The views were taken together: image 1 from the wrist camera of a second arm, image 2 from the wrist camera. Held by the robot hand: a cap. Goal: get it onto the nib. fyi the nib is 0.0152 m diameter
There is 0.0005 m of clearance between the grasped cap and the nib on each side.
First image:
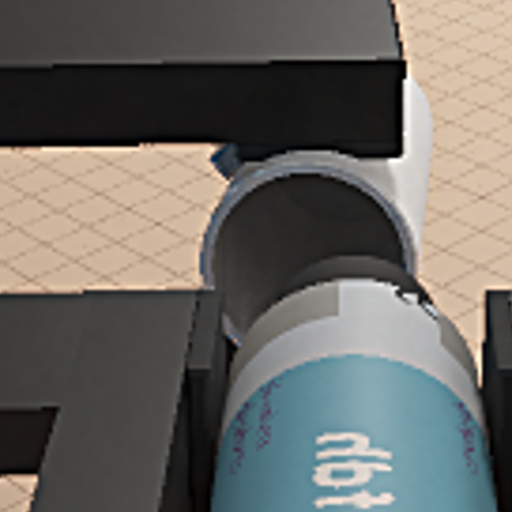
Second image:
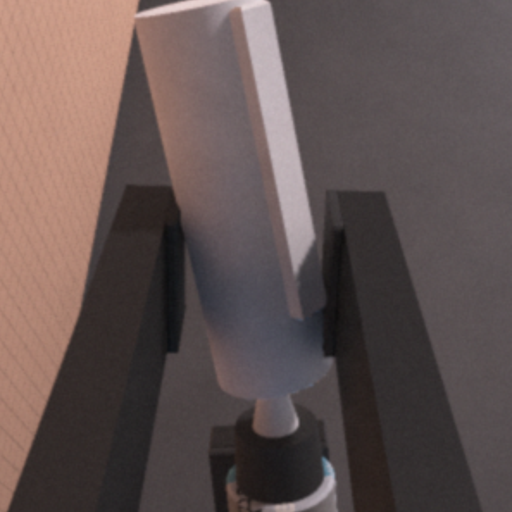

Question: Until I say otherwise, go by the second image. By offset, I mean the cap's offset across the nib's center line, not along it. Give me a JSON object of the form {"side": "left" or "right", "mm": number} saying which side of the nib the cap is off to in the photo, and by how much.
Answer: {"side": "right", "mm": 1}

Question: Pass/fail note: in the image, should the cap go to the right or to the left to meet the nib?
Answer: To the left

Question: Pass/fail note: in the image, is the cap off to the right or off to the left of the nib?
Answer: Off to the right

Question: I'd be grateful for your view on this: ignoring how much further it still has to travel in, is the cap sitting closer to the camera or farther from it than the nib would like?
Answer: closer

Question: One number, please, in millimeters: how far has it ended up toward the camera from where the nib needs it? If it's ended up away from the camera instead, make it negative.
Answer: +4 mm

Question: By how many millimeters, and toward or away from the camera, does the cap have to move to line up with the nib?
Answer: 4 mm away from the camera.

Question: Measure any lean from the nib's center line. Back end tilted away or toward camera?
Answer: away

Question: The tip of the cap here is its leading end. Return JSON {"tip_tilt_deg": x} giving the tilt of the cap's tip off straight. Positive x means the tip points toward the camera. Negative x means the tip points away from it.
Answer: {"tip_tilt_deg": 4}

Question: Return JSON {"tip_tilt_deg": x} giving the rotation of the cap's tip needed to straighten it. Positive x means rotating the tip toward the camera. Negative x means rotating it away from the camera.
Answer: {"tip_tilt_deg": -4}

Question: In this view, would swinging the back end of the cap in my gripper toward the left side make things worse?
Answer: Yes

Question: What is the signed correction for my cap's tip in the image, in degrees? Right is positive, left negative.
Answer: -7°

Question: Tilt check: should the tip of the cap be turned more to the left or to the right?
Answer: left
